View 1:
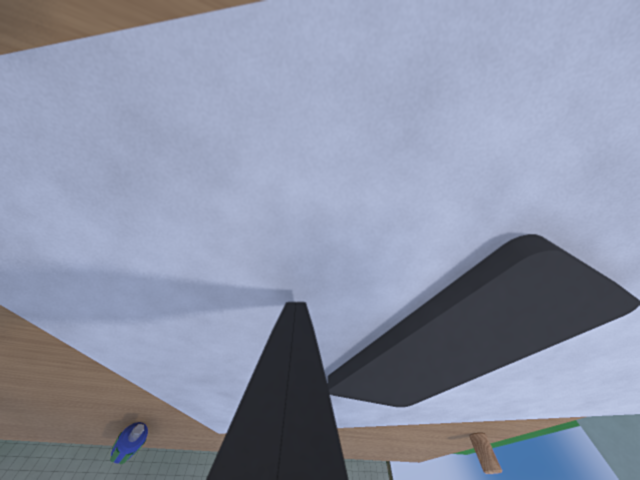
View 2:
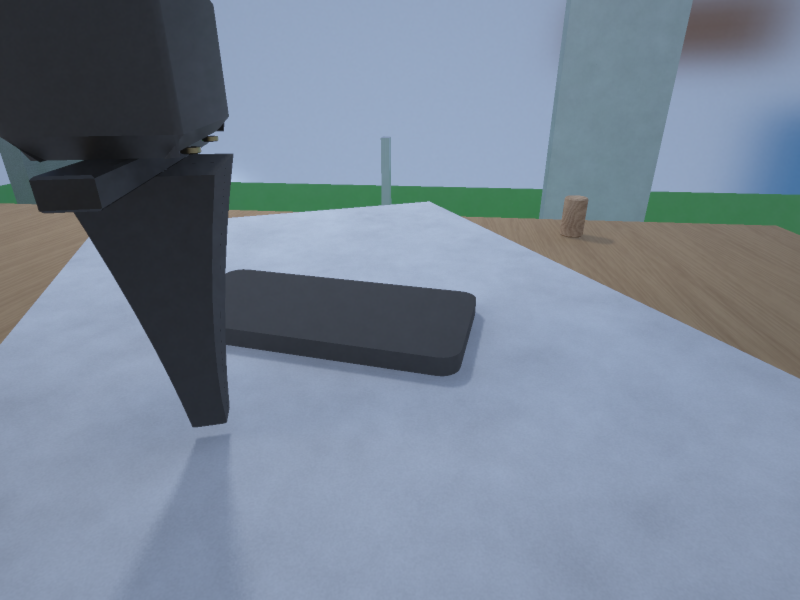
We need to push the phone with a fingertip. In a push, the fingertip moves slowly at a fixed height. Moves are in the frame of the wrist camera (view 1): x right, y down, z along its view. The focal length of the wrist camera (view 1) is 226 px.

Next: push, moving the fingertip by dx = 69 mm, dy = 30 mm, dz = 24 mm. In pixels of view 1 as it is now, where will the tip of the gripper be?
(422, 346)

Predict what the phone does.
It slides along with almost no turn.

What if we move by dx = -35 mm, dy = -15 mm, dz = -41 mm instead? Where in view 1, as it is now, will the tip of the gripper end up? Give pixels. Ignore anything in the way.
(158, 296)
